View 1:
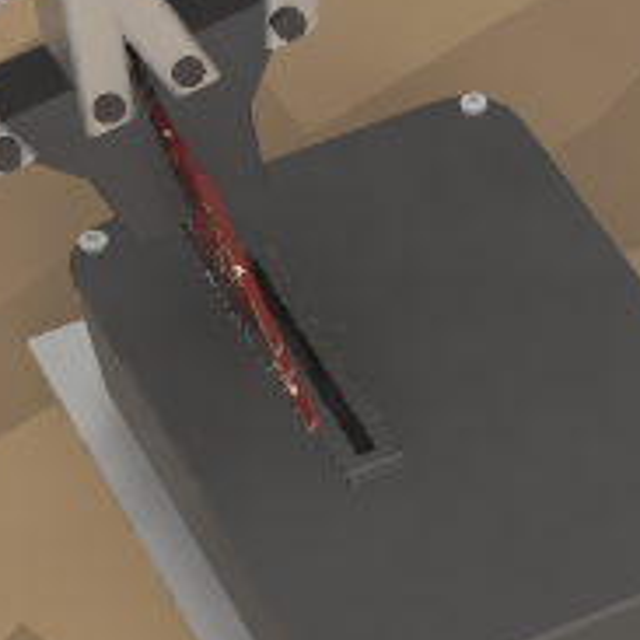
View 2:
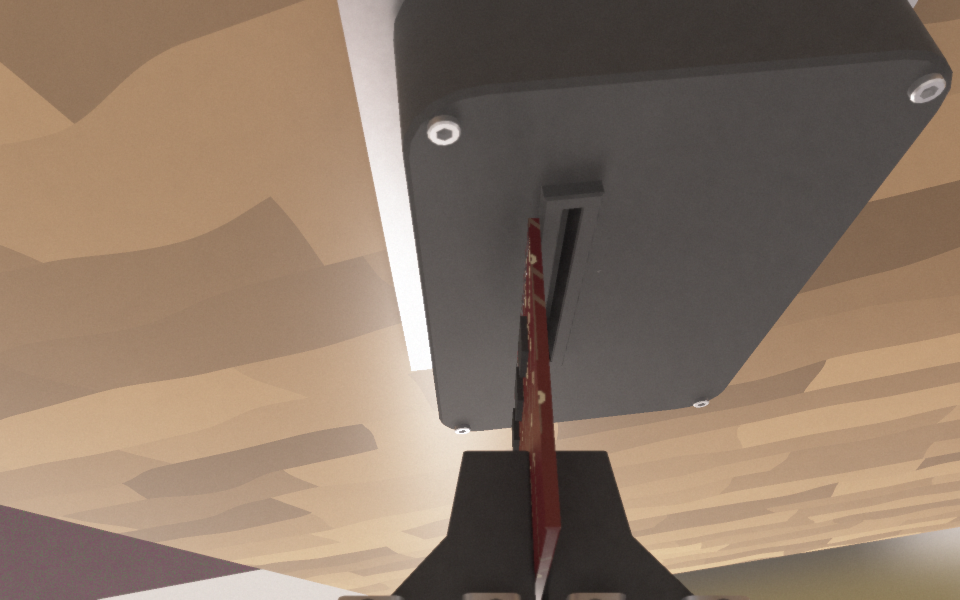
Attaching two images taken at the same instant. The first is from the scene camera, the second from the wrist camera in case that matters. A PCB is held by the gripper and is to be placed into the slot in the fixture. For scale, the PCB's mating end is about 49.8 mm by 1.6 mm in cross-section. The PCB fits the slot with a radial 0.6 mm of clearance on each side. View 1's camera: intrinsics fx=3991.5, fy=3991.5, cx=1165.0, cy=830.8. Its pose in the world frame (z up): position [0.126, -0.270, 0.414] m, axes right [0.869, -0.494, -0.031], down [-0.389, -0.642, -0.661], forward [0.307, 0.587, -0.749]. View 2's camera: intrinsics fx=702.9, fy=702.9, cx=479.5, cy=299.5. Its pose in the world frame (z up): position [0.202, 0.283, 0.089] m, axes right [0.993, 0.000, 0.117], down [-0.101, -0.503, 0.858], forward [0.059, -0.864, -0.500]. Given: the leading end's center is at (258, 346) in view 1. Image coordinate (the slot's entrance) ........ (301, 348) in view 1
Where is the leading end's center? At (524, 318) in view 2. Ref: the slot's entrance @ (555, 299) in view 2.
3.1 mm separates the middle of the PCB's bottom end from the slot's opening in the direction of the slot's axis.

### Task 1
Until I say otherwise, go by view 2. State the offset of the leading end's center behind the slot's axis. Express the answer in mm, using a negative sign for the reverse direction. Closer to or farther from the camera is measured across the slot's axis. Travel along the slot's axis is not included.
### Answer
-1.1
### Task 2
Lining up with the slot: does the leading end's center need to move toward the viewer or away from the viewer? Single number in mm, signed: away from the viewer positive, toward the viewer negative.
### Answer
1.1
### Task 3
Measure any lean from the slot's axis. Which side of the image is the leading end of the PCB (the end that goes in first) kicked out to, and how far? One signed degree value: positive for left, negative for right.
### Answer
-5°
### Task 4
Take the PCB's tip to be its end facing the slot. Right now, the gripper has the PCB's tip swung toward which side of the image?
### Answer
Right
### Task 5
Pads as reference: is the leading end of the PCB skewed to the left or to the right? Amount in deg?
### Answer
0°
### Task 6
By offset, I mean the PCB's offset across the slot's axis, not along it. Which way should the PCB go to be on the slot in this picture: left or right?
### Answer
right
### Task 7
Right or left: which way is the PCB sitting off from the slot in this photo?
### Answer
left
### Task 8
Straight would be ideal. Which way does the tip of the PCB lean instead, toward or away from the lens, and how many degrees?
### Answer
Away from the lens, 8°
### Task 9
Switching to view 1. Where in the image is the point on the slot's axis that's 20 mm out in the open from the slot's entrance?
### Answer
(274, 242)
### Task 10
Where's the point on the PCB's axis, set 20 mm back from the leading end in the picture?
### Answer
(208, 237)
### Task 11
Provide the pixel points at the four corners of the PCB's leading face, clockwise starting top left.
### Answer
(200, 269), (210, 264), (319, 427), (309, 432)
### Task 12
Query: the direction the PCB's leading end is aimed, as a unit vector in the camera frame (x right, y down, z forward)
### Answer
[0.19, 0.68, 0.70]
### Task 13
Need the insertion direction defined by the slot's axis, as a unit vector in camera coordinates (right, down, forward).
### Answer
[0.03, 0.66, 0.75]
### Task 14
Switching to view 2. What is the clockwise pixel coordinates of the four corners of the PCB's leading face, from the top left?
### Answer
(527, 219), (539, 219), (522, 389), (514, 389)
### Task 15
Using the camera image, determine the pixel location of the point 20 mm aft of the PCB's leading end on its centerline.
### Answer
(529, 424)
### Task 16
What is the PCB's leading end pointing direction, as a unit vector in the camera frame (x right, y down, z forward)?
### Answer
[0.00, -0.80, 0.60]
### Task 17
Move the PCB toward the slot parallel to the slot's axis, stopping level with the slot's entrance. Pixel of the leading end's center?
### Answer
(522, 302)
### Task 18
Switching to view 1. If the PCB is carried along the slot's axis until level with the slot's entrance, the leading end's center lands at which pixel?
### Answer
(262, 362)
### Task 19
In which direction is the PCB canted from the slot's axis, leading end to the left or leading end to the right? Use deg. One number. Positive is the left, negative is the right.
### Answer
-8
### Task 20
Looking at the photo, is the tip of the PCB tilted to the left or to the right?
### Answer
To the right.
